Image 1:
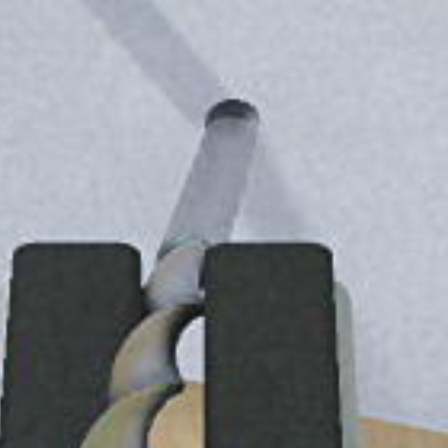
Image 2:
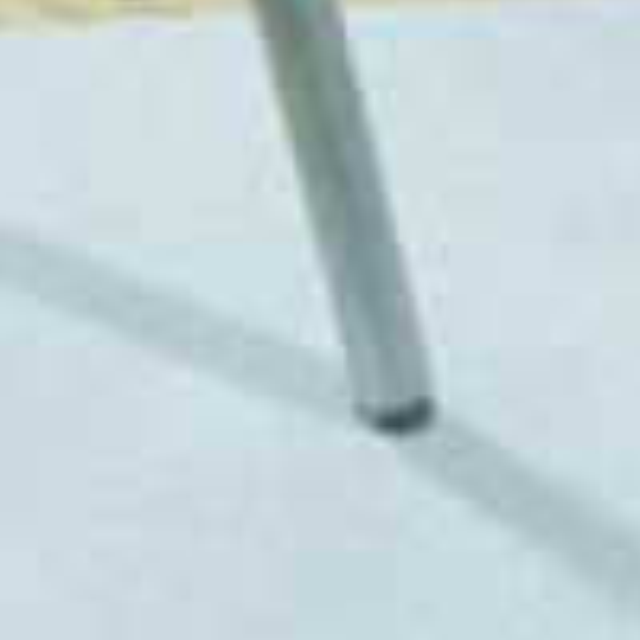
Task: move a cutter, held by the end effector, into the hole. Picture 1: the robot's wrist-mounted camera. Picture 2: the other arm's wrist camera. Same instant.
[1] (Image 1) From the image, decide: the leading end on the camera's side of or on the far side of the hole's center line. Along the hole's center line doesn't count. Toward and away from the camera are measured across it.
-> far side
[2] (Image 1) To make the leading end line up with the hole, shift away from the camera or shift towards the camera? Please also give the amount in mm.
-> towards, 0.7 mm
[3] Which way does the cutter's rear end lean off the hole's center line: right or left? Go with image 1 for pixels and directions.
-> left
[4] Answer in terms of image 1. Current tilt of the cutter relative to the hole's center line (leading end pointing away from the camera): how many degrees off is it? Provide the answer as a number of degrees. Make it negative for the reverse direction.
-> 20
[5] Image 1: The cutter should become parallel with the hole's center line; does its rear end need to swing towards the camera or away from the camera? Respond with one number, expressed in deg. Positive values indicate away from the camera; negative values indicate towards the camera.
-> 20
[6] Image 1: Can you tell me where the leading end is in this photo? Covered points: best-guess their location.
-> [230, 140]
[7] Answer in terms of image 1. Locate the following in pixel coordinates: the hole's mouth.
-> [232, 122]
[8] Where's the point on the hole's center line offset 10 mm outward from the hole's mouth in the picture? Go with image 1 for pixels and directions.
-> [234, 194]
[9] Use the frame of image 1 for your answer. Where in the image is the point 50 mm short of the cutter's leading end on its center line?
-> [143, 393]
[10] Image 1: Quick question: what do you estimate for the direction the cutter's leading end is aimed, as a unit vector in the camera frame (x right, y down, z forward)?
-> [0.12, -0.45, 0.89]
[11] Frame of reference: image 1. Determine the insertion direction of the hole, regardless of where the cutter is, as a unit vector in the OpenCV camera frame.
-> [0.00, -0.73, 0.69]
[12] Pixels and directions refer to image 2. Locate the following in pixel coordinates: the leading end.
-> [397, 394]
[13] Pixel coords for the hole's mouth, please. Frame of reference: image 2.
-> [395, 406]
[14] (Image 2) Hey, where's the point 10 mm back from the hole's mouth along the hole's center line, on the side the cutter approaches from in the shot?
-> [399, 279]
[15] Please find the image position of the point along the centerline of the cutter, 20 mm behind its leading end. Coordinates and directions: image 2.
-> [316, 86]
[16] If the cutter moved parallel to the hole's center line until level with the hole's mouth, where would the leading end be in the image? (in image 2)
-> [397, 416]
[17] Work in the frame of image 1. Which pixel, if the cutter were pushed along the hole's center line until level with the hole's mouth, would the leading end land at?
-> [230, 129]
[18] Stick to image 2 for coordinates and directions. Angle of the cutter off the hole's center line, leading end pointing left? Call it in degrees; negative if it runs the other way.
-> -15
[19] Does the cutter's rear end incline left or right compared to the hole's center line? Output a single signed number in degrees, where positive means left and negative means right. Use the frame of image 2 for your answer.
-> 15
